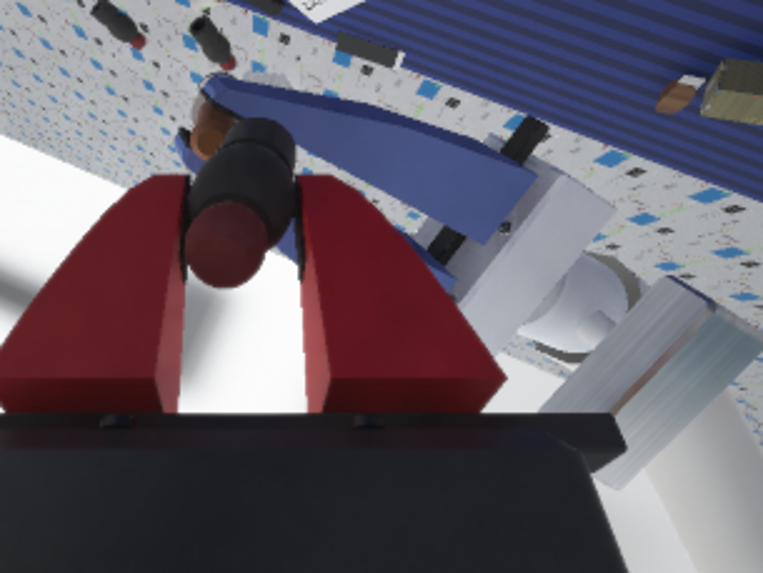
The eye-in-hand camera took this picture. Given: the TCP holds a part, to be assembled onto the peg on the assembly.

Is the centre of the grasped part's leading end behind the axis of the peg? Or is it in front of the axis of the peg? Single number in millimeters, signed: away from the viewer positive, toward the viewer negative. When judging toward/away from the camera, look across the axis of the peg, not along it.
0.4
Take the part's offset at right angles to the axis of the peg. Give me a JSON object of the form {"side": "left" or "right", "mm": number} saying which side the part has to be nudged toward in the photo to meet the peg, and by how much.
{"side": "left", "mm": 12.8}
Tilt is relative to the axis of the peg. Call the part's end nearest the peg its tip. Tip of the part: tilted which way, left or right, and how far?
8.7° to the right
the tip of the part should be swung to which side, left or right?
left
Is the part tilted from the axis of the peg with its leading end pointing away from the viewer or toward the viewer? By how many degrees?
Toward, 4.8°
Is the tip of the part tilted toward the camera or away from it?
toward
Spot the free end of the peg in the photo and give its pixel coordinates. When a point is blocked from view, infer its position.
[211, 142]
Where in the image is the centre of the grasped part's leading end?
[259, 152]
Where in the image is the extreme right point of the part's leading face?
[296, 156]
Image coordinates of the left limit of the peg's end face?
[196, 142]
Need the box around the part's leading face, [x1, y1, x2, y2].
[222, 116, 296, 186]
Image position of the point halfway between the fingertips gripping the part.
[242, 186]
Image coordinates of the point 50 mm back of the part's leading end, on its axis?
[223, 253]
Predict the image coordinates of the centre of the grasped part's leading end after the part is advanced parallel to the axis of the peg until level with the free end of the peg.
[258, 146]
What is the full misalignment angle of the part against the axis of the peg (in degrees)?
10.0°
